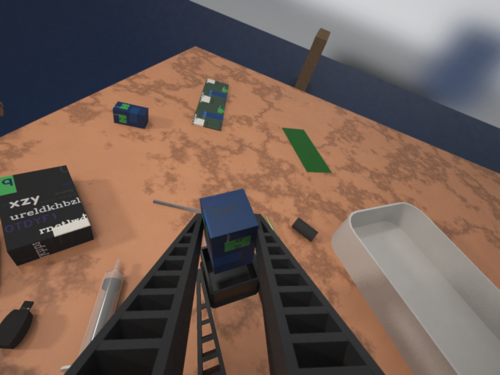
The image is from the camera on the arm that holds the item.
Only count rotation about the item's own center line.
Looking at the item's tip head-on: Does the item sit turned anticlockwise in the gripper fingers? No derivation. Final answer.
No
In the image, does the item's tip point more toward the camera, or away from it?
Away
